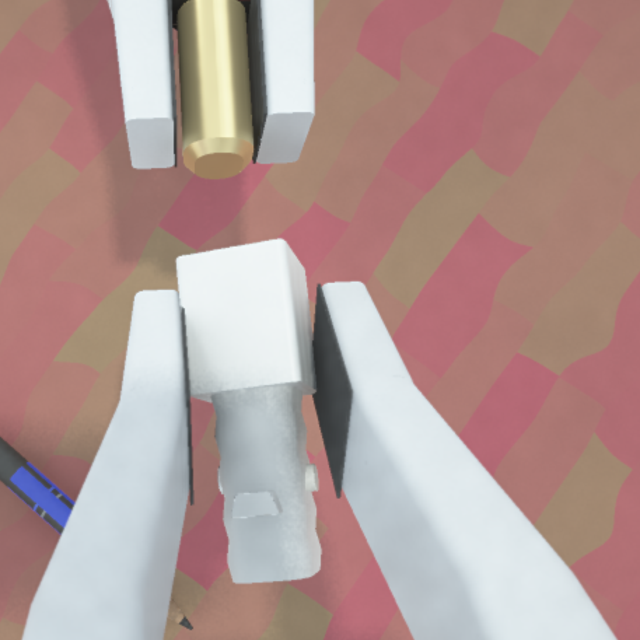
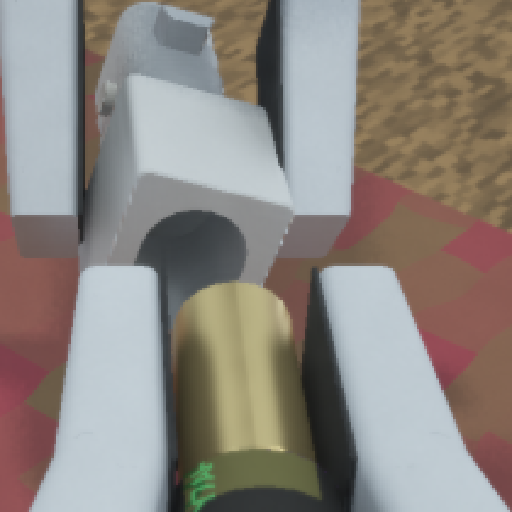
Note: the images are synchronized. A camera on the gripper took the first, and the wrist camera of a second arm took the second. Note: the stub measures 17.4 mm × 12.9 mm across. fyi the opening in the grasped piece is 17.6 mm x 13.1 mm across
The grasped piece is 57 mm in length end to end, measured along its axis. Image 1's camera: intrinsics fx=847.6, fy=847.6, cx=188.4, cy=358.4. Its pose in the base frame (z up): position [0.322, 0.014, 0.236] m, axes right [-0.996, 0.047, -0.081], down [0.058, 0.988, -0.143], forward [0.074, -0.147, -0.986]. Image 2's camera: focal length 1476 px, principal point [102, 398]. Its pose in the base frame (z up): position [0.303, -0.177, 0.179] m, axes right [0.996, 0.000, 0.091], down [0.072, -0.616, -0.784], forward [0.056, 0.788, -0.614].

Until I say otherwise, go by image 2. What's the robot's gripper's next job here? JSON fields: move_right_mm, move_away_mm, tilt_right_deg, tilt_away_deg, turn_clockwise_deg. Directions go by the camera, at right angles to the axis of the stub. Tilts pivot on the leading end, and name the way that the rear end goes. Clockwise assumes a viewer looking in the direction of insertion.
{"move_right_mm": 4.2, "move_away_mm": -2.5, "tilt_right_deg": 3, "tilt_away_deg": 1, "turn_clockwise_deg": 17}
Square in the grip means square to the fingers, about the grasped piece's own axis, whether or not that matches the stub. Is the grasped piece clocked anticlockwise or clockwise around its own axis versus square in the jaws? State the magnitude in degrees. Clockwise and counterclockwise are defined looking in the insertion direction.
anticlockwise, 17.1 degrees
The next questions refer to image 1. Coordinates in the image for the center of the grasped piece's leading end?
[243, 263]
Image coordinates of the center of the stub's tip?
[218, 166]
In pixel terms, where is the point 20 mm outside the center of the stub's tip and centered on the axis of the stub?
[224, 270]
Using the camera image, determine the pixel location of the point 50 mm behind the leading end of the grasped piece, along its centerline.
[273, 536]
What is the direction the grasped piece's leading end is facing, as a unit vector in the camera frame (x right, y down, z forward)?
[-0.10, -0.98, 0.16]
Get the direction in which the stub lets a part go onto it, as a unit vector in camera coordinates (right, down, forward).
[-0.05, -0.99, 0.15]
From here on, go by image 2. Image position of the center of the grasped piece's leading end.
[186, 271]
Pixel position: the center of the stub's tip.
[229, 337]
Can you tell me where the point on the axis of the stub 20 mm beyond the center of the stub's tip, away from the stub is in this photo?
[218, 241]
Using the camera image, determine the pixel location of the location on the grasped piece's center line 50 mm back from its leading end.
[154, 82]
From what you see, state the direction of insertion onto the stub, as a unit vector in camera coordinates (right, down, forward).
[0.00, 0.62, -0.79]
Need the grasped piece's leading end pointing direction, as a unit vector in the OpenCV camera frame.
[0.05, 0.63, -0.78]
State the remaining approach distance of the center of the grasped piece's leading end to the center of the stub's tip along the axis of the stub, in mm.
18.0 mm
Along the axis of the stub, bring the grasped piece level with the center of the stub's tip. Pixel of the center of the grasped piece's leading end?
[194, 359]
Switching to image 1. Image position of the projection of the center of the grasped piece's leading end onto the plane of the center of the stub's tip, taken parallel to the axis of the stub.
[238, 171]
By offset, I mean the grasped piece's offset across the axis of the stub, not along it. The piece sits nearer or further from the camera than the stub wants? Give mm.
Further, 3.3 mm.
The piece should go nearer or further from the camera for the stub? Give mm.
Nearer, 3.3 mm.
